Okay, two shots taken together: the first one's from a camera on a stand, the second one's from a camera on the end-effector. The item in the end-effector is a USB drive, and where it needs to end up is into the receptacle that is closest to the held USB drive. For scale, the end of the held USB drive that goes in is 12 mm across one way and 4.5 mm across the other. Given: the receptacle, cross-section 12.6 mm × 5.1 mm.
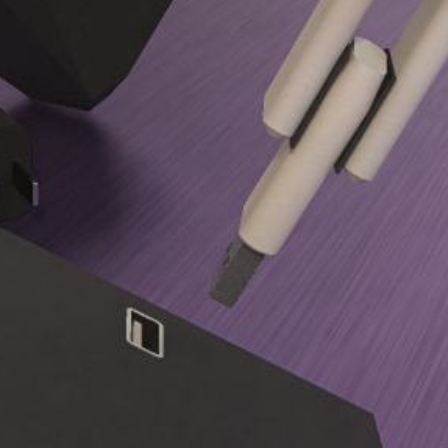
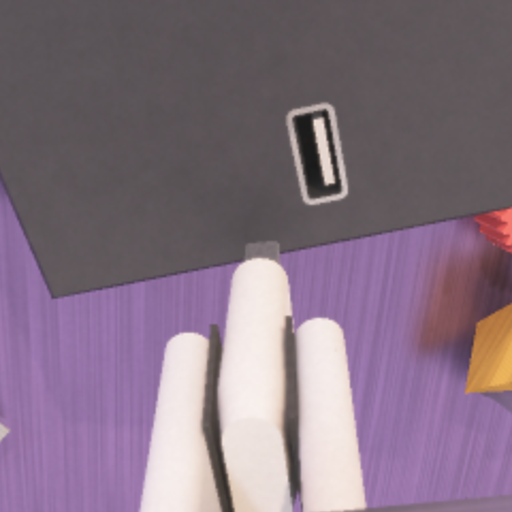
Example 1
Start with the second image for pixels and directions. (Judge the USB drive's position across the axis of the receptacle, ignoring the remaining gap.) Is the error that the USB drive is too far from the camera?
Yes

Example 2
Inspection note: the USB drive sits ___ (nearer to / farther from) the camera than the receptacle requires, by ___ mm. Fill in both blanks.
Farther from, 14.8 mm

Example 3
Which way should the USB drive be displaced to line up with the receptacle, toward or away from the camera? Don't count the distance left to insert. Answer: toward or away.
toward

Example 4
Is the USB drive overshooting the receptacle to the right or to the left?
left

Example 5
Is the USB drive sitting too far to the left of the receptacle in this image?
Yes

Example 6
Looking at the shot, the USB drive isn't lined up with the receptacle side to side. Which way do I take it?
Right

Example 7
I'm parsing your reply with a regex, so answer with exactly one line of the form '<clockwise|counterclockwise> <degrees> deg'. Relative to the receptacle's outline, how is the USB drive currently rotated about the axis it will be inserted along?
clockwise 5 deg

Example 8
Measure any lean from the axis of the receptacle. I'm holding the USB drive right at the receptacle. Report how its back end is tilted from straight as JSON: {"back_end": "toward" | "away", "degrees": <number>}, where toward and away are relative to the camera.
{"back_end": "toward", "degrees": 6}

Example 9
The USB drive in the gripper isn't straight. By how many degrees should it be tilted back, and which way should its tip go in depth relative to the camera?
6°, tip toward the camera

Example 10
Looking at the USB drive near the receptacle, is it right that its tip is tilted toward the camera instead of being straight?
No
